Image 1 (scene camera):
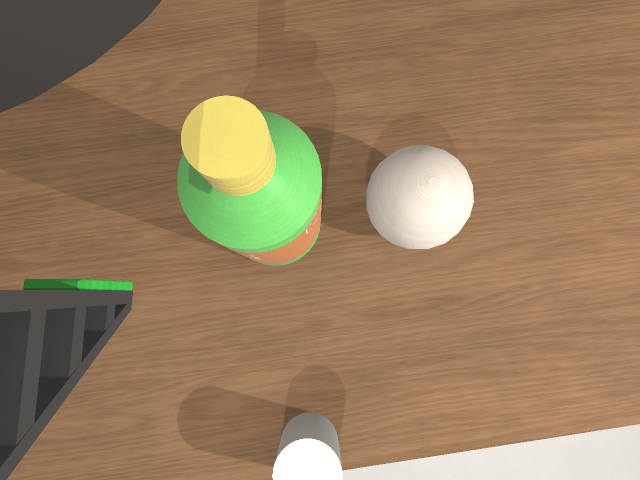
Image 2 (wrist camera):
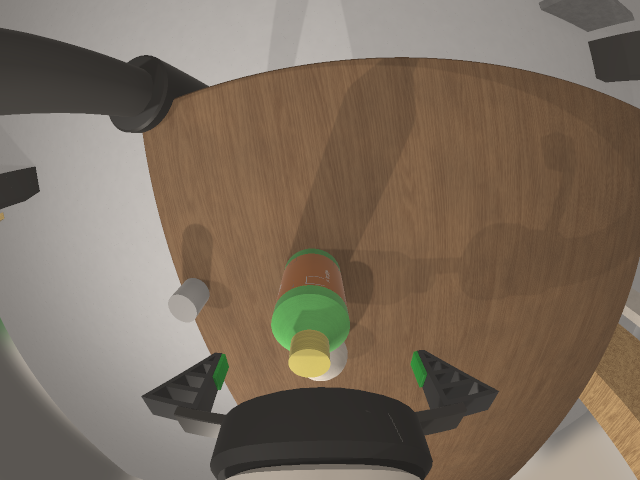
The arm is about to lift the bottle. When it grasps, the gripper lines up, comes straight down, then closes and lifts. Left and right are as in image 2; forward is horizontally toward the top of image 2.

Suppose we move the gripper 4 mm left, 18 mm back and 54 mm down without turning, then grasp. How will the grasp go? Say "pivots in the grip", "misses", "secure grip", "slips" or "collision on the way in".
secure grip

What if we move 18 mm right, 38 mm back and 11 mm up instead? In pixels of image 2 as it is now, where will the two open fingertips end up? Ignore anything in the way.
(262, 414) and (429, 405)

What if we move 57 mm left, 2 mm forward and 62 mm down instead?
(184, 299) and (313, 302)
